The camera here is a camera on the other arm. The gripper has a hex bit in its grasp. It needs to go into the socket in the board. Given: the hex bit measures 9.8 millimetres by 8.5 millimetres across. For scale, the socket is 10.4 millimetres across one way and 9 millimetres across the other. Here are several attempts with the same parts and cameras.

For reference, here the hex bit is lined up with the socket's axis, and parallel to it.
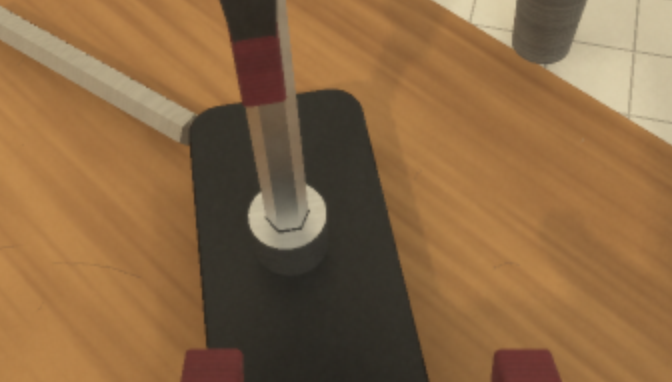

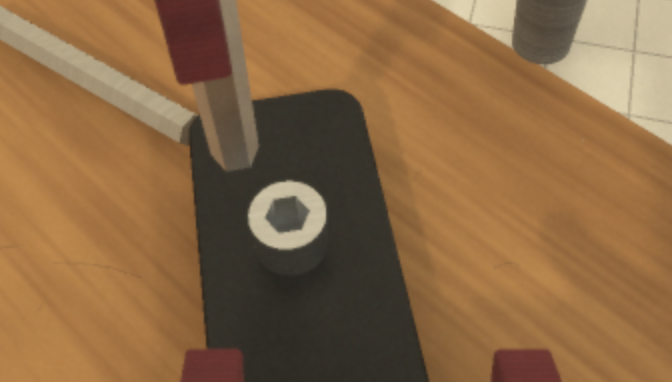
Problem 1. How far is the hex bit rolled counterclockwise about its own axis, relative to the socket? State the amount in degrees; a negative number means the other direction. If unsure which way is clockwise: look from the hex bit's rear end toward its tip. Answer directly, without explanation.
2
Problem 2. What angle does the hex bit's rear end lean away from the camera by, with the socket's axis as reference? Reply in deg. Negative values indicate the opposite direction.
-11
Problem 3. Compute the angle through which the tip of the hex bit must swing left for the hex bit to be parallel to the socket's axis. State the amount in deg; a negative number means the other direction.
0
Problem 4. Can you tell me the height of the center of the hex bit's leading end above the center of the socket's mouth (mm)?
26.2 mm

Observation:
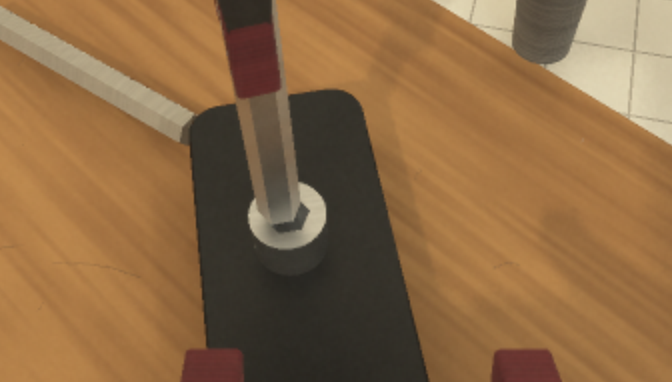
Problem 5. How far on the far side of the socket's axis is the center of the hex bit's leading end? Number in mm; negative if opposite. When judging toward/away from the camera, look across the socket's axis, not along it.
-0.1
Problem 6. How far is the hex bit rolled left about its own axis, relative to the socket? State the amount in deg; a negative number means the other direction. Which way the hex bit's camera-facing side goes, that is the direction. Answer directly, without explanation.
-2
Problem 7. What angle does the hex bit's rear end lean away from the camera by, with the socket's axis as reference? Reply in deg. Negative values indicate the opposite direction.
0
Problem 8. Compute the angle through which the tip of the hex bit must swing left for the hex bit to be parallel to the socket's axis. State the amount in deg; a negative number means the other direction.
0
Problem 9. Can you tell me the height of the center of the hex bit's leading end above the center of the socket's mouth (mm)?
3.5 mm

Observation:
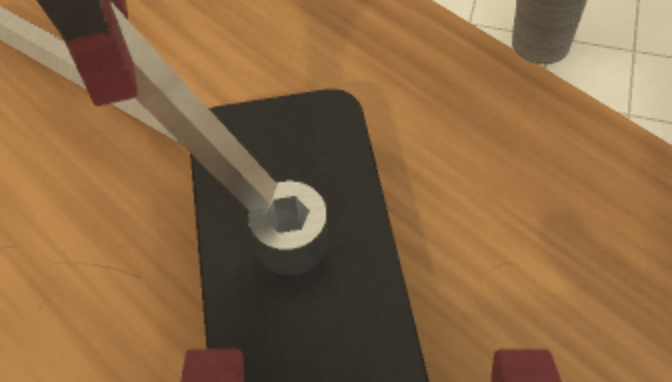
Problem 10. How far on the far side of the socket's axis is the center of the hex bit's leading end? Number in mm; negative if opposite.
2.9
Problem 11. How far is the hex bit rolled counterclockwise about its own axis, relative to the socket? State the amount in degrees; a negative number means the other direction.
0
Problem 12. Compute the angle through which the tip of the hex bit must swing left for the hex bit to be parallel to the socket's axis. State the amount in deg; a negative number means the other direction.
20
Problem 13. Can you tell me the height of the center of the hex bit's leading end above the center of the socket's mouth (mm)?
6.1 mm
